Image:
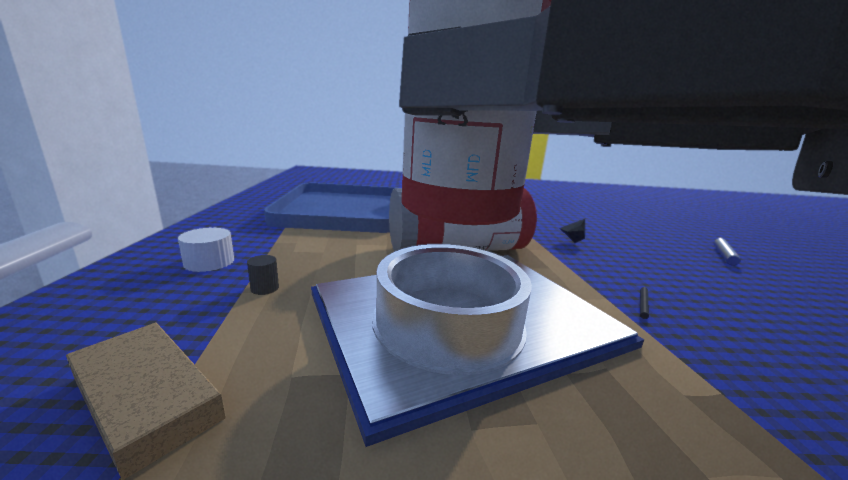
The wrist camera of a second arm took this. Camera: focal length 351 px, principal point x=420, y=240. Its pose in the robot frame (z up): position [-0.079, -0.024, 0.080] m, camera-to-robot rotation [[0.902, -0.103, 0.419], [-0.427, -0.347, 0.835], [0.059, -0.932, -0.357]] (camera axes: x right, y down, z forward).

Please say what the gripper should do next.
It's lined up and straight, so push it straight in.
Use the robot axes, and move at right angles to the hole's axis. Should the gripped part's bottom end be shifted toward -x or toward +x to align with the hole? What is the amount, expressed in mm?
0.0 mm
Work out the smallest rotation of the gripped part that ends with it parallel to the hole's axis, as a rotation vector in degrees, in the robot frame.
[0, 0, 0]
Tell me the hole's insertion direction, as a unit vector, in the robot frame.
[0.00, 0.00, -1.00]
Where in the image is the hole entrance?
x=453, y=272
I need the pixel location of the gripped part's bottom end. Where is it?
x=459, y=208
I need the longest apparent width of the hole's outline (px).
126 px
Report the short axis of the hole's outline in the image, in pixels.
55 px
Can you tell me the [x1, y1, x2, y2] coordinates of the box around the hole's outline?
[391, 248, 516, 305]
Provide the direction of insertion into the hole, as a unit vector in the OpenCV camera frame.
[-0.06, 0.93, 0.36]
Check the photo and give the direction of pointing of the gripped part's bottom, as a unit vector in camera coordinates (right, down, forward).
[-0.06, 0.93, 0.36]
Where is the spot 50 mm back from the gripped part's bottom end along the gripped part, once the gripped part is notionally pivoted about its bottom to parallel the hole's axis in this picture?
x=471, y=93
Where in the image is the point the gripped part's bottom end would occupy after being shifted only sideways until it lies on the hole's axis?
x=459, y=208
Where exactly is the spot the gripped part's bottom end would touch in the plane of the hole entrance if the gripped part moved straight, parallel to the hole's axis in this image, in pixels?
x=452, y=272
